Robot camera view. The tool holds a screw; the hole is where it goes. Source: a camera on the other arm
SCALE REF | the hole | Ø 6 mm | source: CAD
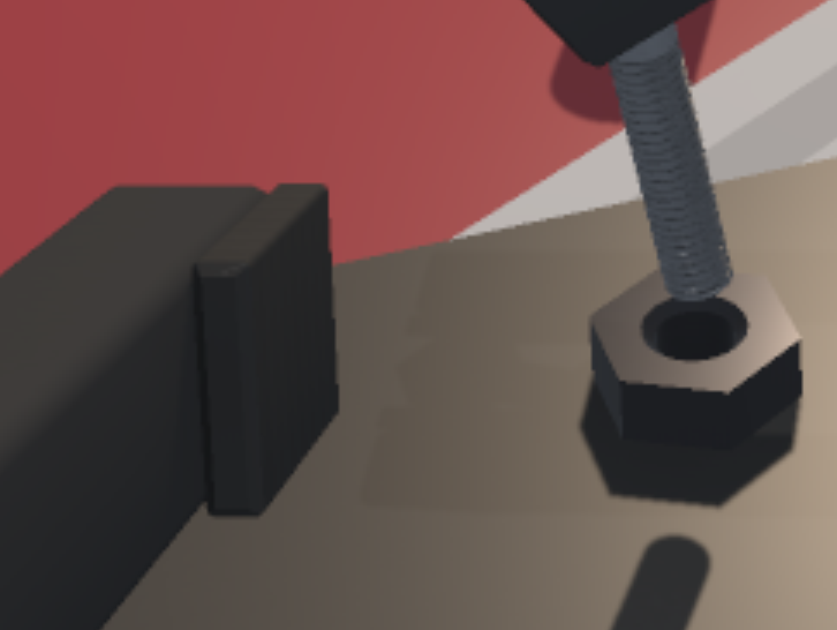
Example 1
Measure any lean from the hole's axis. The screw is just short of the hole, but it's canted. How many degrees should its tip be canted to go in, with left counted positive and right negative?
+9°
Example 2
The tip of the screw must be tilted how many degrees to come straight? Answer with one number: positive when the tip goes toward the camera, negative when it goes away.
-2°
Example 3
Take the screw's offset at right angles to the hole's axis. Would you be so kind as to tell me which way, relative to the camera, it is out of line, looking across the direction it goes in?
Toward the camera
